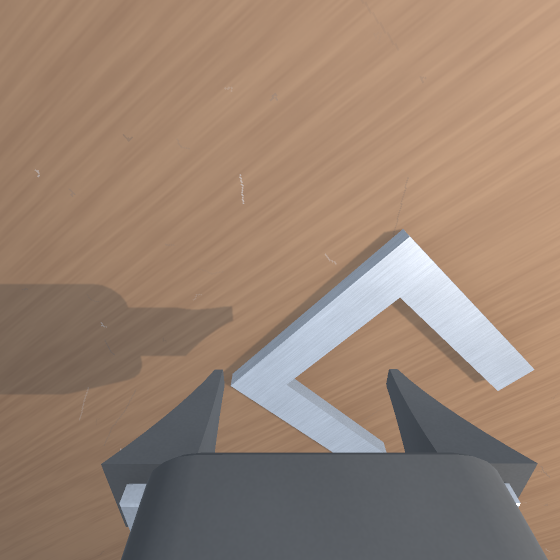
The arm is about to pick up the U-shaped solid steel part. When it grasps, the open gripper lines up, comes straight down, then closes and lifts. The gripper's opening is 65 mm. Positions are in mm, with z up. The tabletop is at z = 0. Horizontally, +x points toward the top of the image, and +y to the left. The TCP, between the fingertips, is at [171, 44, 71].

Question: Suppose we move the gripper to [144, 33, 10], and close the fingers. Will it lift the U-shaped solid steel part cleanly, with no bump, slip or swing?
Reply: No

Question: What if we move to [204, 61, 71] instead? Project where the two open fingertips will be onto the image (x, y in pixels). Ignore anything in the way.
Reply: [169, 305] and [354, 305]

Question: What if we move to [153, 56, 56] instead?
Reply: [206, 381] and [347, 381]
